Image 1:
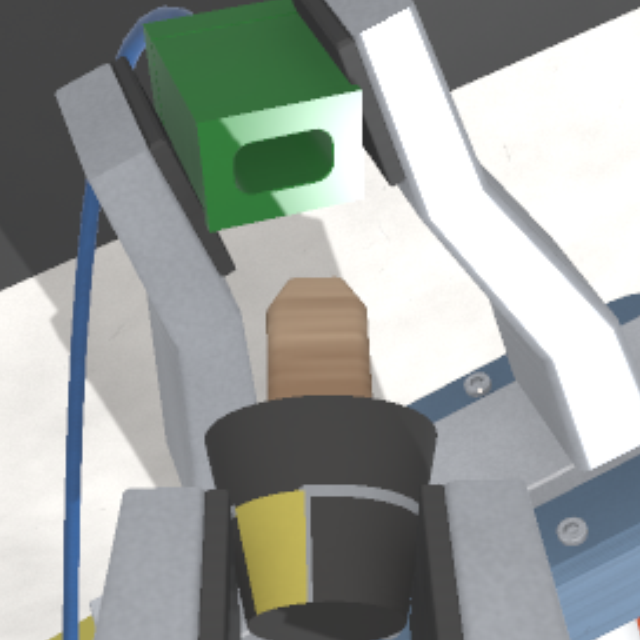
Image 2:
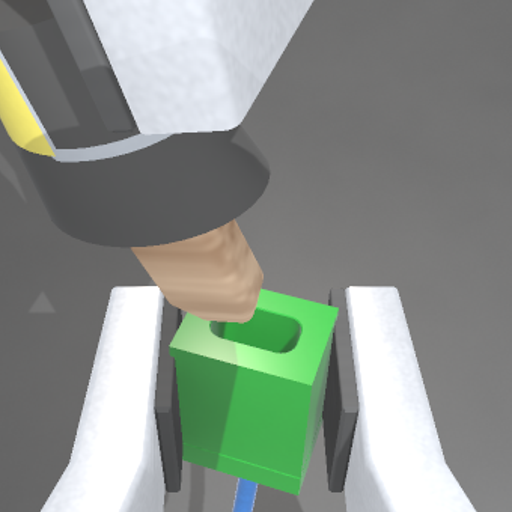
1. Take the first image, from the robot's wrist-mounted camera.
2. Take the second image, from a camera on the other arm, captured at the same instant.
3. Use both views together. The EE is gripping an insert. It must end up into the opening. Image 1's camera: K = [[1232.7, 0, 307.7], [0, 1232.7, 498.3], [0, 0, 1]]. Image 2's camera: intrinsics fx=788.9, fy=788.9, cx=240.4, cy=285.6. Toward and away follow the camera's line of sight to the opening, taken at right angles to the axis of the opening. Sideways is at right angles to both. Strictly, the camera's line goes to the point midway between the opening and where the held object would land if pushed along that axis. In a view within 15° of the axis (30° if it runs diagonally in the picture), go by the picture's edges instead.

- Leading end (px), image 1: (315, 288)
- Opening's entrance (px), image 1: (284, 162)
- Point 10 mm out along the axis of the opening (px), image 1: (310, 206)
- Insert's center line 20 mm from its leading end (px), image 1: (320, 429)
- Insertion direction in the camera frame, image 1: [-0.31, -0.67, 0.68]
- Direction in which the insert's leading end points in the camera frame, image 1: [-0.02, -0.84, 0.54]
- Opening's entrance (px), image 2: (256, 326)
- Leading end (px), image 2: (228, 308)
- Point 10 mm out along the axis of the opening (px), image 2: (257, 274)
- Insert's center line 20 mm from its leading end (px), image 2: (157, 193)
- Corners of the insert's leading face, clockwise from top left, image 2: (207, 294), (259, 297), (250, 323), (197, 319)
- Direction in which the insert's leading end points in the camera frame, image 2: [0.34, 0.58, 0.74]
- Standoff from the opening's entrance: 12.6 mm
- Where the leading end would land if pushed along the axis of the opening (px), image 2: (228, 375)
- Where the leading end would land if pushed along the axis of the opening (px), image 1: (283, 231)
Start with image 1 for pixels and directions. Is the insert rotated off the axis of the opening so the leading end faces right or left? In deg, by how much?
21 deg right
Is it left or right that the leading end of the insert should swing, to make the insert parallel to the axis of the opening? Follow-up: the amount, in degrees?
21 deg left
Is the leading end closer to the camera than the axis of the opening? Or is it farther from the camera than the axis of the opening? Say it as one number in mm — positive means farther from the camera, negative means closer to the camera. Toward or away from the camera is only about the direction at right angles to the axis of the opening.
8.1
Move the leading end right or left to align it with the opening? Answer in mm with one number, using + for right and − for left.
4.2
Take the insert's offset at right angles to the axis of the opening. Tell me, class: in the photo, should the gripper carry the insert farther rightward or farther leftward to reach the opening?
It should carry it farther rightward.
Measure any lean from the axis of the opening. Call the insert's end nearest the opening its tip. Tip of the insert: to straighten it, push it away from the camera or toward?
Away
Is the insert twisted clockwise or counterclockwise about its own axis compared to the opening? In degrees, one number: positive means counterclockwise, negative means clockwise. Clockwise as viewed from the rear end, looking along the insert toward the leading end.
0
